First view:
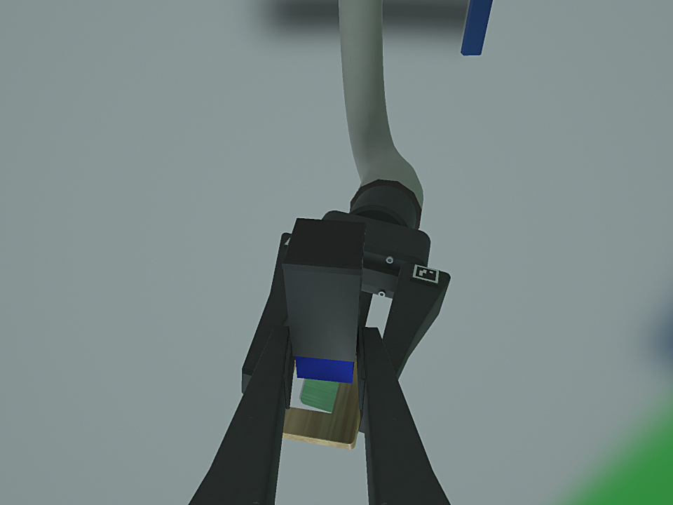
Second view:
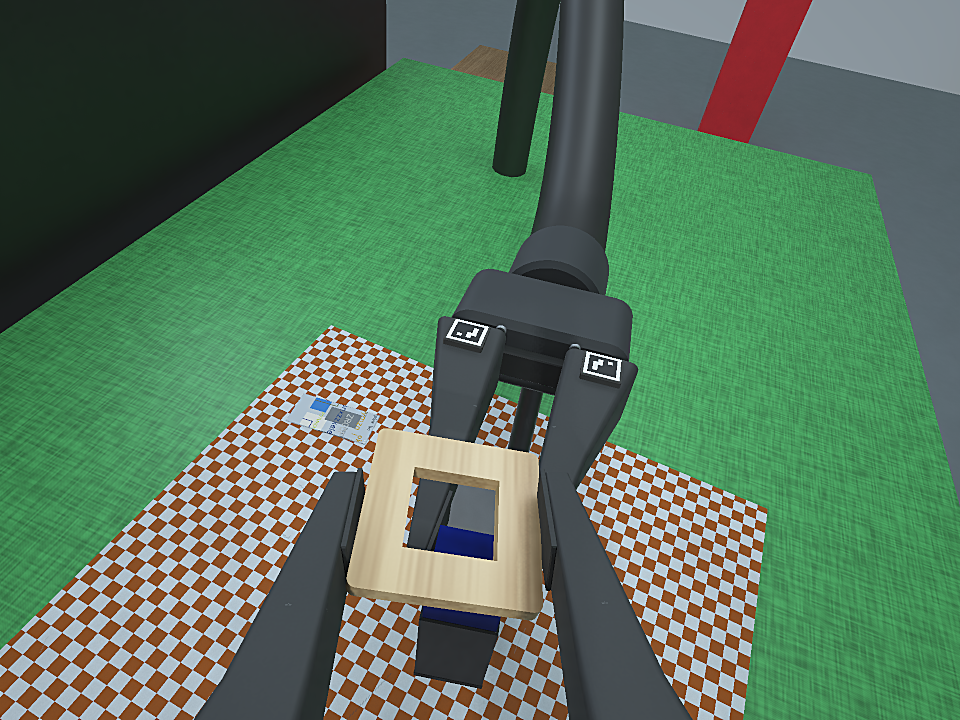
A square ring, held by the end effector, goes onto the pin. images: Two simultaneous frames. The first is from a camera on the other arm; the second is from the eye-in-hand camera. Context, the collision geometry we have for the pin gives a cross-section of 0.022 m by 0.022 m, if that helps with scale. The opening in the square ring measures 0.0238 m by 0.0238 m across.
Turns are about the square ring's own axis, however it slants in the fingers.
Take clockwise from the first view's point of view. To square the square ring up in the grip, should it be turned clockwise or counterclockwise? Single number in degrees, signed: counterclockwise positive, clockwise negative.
-4
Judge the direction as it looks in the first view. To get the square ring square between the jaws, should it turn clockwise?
Yes
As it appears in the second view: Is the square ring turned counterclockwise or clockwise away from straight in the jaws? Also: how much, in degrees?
Clockwise, 4°
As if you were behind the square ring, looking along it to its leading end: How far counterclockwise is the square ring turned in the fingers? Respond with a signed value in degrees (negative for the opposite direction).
-4
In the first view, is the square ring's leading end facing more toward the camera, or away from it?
Toward
